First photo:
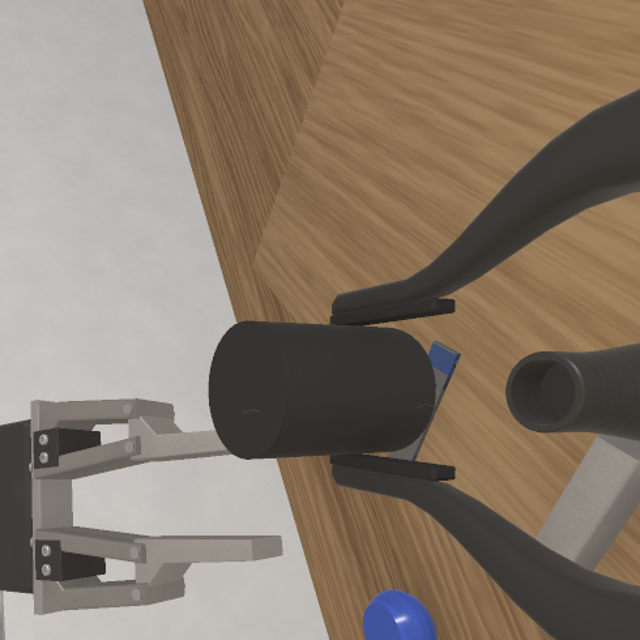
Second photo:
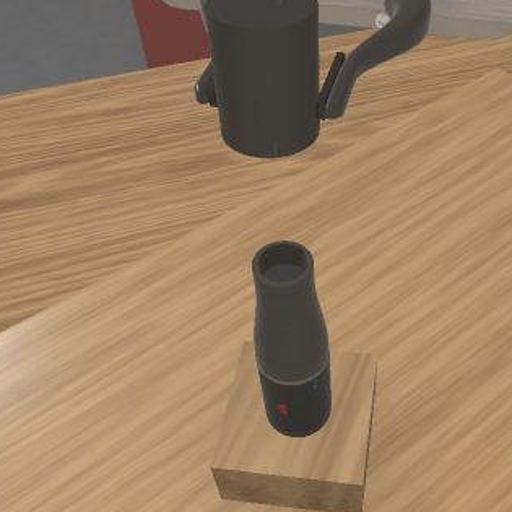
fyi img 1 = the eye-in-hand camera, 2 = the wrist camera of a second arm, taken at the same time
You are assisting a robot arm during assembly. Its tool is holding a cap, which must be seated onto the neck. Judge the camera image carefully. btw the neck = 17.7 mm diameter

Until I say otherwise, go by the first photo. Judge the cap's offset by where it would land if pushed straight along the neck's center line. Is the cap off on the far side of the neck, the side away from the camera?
No
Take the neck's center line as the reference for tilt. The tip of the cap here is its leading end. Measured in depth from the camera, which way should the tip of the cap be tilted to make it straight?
Toward the camera
